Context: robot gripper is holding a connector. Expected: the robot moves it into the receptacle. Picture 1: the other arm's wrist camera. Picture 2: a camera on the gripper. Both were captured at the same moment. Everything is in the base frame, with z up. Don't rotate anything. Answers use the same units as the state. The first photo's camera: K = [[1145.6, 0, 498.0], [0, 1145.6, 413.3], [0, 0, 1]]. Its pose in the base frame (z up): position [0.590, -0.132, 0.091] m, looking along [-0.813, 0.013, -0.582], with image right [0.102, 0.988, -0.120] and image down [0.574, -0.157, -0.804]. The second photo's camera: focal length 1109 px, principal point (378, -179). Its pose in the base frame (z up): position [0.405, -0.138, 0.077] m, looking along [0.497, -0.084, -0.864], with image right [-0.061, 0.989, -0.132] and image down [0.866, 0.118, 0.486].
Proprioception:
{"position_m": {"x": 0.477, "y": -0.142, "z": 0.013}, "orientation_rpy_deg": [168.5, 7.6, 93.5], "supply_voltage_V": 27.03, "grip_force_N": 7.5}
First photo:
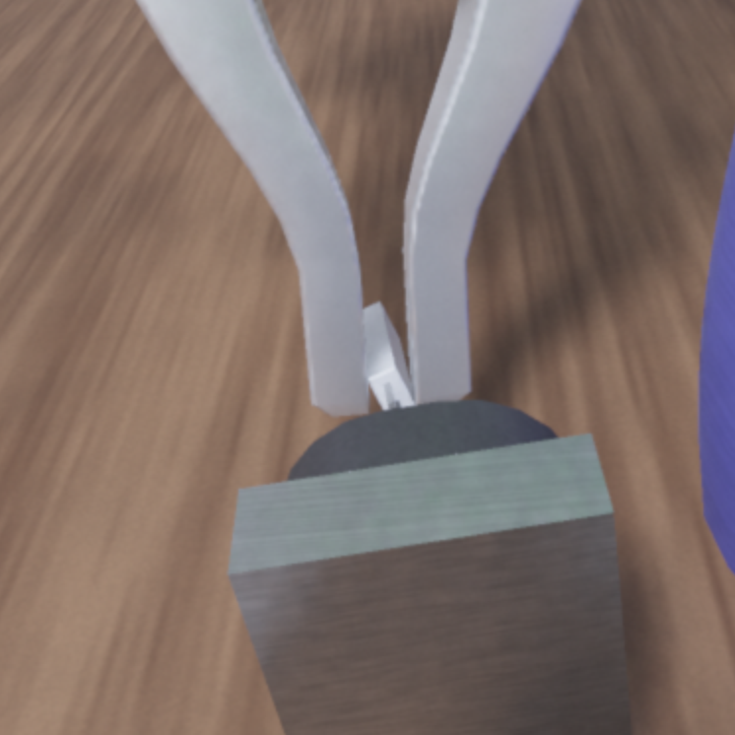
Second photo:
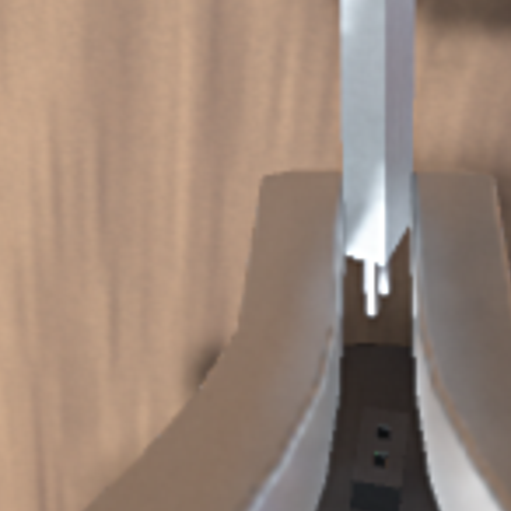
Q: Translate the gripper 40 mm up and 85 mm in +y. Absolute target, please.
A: {"x": 0.477, "y": -0.057, "z": 0.053}
